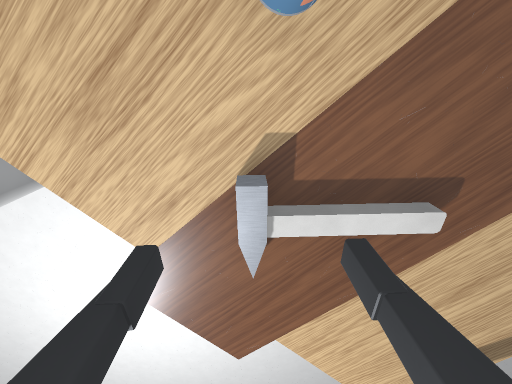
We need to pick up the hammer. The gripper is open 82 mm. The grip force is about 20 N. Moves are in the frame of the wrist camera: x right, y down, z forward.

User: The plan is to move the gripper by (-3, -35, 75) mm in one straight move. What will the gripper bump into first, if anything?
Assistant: Nothing

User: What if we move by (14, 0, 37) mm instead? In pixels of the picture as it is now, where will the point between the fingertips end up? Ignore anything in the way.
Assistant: (276, 236)

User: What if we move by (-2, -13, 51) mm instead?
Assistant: (250, 214)
